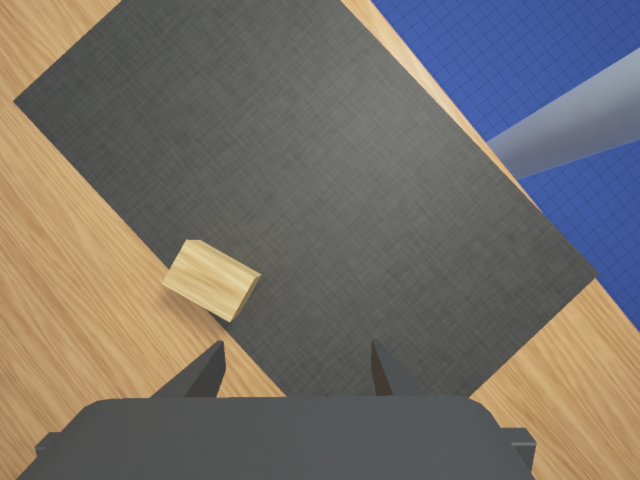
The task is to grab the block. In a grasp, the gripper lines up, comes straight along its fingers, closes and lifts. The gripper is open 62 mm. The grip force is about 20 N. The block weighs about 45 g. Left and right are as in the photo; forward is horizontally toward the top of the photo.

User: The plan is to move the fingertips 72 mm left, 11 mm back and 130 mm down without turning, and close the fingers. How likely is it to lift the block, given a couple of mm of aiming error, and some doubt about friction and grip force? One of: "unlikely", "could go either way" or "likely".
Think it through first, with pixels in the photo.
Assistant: Open fingertips: (182, 315) and (258, 314)
Their height above the table: 20 mm
Way in: clear.
The fingers overlap it by 10 mm from their tips.
They meet a corner or a slope.
That's too steep for friction to hold.
Answer: unlikely

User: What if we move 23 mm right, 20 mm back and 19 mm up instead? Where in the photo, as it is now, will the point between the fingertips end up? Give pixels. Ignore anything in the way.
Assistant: (358, 427)

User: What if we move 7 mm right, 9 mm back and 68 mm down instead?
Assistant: (316, 331)
